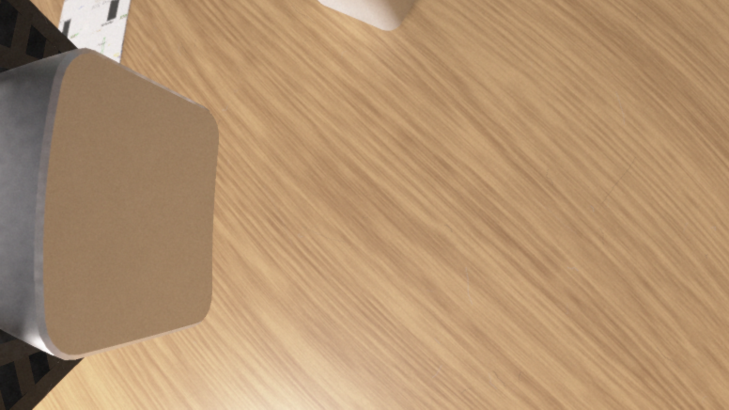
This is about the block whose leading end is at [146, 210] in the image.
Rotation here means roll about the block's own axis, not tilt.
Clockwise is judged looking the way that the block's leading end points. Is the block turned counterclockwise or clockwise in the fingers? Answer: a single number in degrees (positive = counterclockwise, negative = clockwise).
5

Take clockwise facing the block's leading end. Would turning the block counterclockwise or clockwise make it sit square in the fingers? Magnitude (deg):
counterclockwise, 5 degrees

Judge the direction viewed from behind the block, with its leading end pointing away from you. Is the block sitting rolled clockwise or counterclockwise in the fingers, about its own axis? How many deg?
counterclockwise, 5 degrees

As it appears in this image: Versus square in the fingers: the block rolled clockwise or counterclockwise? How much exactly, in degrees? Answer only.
clockwise, 5 degrees
